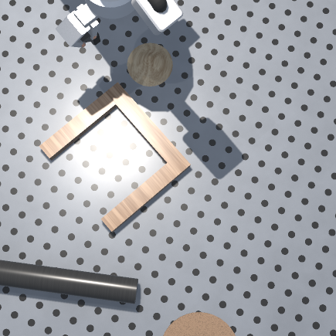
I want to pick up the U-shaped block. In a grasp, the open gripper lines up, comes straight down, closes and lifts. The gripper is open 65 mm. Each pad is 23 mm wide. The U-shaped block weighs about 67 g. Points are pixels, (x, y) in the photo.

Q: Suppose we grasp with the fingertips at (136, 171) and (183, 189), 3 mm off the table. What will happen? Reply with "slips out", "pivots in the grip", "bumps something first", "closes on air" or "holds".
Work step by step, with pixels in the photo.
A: Way in: clear.
The fingers overlap it by 11 mm from their tips.
Width at the pads: 35 mm
Once gripped, the pads press on it head-on.
Weight: about 67 g
Center of mass: (124, 148), 62 mm horizontally from the middle of where it's gripped
The pads can hold that.
Answer: holds
